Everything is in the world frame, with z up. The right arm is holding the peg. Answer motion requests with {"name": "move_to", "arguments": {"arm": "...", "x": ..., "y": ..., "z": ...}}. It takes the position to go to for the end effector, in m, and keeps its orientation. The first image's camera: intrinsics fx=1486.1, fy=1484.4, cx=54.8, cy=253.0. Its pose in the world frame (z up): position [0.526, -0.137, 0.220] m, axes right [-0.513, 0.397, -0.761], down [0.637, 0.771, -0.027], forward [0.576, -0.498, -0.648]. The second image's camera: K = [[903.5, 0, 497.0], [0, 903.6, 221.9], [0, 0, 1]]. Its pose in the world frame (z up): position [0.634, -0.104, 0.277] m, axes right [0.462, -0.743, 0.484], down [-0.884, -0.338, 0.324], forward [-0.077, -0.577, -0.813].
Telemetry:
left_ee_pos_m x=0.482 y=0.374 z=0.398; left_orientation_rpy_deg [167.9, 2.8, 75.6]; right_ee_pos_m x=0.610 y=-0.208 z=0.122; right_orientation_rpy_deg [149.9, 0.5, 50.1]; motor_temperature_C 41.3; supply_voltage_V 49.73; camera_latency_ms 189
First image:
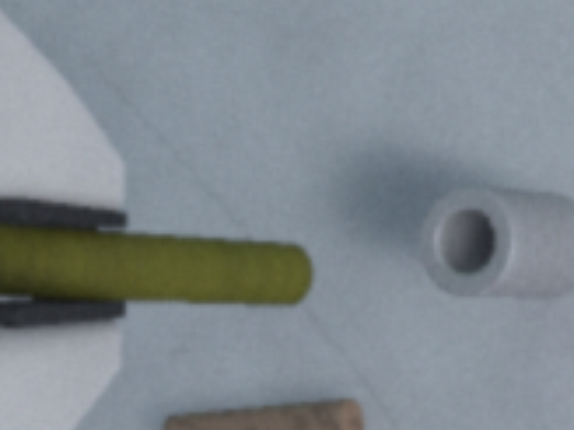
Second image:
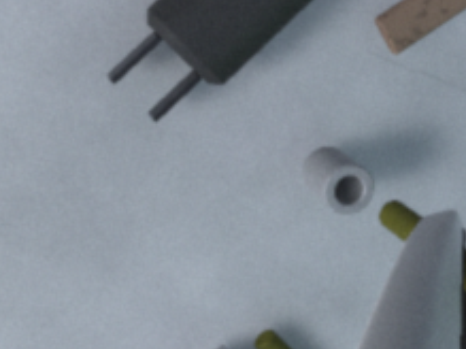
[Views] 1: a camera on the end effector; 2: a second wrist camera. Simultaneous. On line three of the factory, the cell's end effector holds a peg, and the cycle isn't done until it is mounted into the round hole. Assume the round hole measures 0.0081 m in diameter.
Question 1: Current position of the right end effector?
x=0.610 y=-0.208 z=0.122
